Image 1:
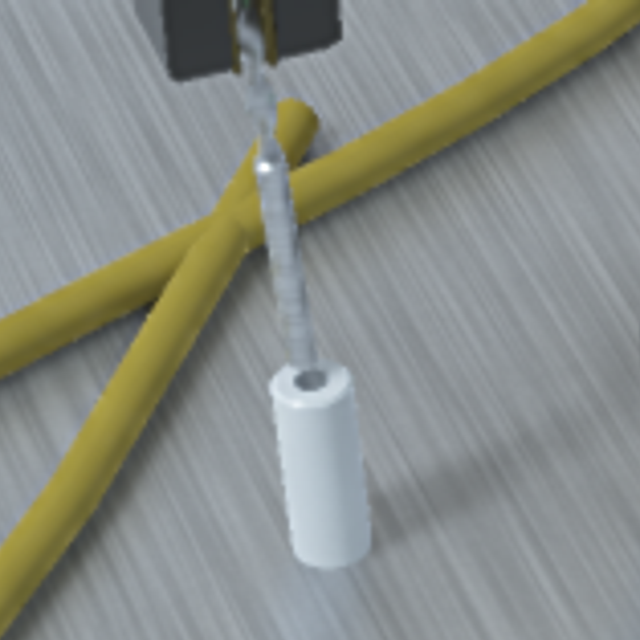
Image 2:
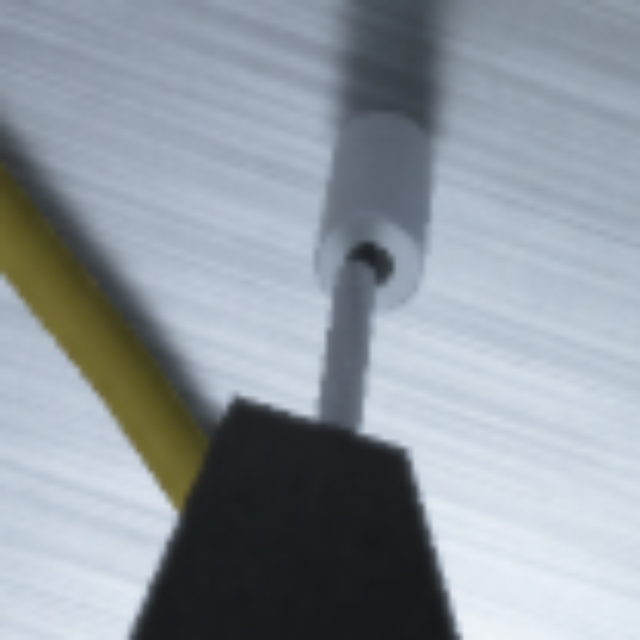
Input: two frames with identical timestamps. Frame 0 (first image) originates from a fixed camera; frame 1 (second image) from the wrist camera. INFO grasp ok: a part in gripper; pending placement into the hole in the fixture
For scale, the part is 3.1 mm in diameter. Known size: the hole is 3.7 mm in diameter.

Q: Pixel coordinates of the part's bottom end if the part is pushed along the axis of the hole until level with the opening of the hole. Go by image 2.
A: (357, 268)

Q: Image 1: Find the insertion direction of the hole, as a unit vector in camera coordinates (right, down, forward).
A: [0.00, 0.68, 0.73]

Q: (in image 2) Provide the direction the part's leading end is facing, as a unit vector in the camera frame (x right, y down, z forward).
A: [0.03, -0.55, 0.83]

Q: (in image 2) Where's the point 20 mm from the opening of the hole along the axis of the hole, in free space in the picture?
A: (351, 384)

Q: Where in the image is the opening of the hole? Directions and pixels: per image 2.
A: (368, 265)

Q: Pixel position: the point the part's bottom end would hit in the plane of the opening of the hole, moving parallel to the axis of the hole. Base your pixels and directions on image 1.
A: (305, 377)

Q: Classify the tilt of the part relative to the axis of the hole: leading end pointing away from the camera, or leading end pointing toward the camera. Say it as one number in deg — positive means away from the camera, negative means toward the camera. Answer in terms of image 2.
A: -2

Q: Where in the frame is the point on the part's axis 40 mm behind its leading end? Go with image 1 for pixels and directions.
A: (247, 23)

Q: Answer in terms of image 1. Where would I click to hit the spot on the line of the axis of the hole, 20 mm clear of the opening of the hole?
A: (290, 213)

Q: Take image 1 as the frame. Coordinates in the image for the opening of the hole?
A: (311, 380)

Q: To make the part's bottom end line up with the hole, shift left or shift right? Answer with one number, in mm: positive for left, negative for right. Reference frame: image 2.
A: -0.8

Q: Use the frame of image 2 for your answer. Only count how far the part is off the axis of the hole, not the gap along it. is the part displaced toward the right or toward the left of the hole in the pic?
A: toward the left

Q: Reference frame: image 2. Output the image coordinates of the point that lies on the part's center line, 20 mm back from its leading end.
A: (340, 409)

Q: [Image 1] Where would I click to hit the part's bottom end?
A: (303, 362)

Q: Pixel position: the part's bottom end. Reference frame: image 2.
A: (356, 278)

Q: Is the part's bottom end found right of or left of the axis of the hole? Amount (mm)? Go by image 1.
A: Left, 0.6 mm

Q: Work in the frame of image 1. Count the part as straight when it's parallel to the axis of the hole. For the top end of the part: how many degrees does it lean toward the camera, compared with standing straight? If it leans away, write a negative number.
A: +2°

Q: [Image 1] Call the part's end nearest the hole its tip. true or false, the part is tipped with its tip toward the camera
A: false
